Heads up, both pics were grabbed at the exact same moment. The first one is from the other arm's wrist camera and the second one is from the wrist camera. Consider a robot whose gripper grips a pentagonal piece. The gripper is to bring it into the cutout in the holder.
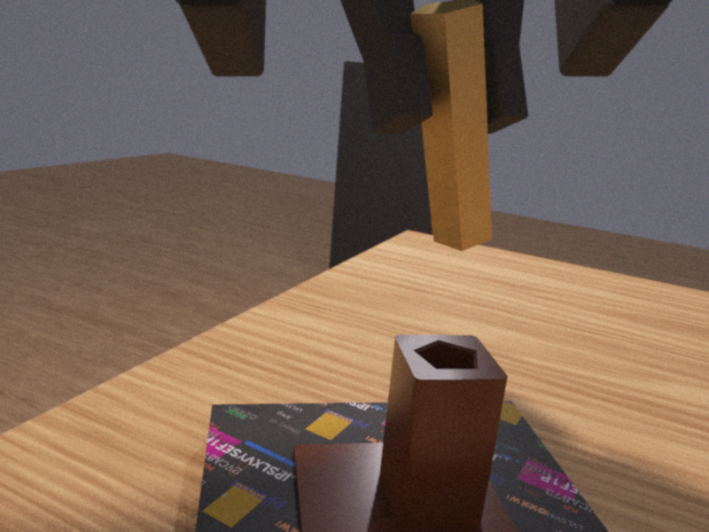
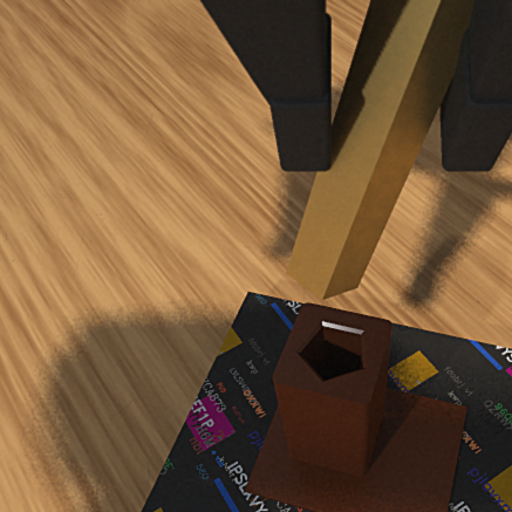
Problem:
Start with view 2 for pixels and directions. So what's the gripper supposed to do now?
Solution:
Tilt the pentagonal piece's tail end 18 degrees left and 6 degrees toward the camera, pivoting on its bottom. Twist it 17 degrees clockwise, as seen from its tail end. Shift the pentagonal piece 2.0 mm right and 3.7 mm away from the camera. Then push it straight in.

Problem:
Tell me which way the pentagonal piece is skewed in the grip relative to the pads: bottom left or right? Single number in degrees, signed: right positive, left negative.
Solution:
-16
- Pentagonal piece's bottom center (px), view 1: (462, 235)
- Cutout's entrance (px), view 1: (448, 355)
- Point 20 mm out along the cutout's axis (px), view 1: (457, 295)
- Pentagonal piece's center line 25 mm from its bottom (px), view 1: (457, 157)
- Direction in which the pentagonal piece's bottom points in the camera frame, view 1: [0.16, 0.84, 0.52]
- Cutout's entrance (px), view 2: (334, 350)
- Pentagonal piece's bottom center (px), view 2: (322, 272)
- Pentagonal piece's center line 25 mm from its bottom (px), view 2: (356, 181)
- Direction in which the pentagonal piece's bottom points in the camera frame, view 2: [-0.28, 0.62, 0.73]
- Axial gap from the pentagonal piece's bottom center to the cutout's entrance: 37.7 mm
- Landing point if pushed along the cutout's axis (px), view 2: (327, 361)
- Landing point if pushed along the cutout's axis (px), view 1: (446, 349)
